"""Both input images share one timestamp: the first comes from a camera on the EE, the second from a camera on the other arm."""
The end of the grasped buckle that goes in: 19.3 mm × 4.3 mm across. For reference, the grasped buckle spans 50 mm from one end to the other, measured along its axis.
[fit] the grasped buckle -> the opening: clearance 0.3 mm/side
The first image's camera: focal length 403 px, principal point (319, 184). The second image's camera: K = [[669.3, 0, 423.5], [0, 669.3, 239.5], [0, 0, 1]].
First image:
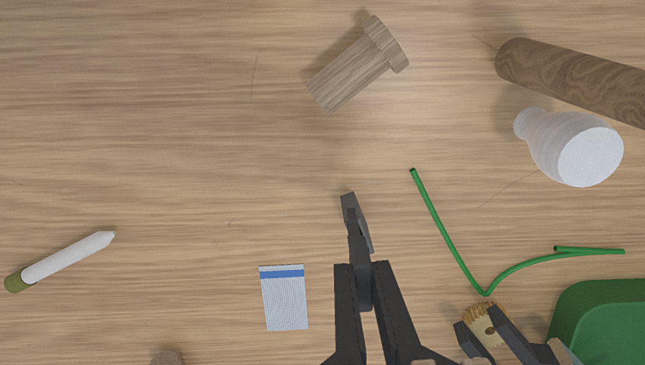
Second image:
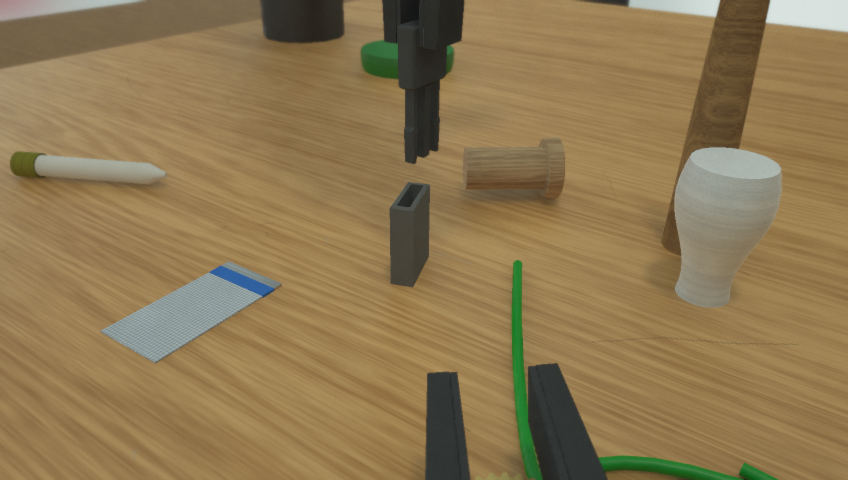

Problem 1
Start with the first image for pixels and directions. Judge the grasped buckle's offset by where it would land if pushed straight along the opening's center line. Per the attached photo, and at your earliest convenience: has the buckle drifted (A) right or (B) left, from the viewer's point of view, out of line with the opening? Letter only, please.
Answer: B

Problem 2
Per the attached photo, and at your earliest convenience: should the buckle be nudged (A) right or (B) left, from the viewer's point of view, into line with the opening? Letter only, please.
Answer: A

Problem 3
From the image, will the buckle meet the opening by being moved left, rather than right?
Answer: No

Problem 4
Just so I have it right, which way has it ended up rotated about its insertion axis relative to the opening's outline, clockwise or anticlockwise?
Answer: Clockwise

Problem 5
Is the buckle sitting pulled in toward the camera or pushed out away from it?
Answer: Pulled in toward the camera, 16.2 mm.
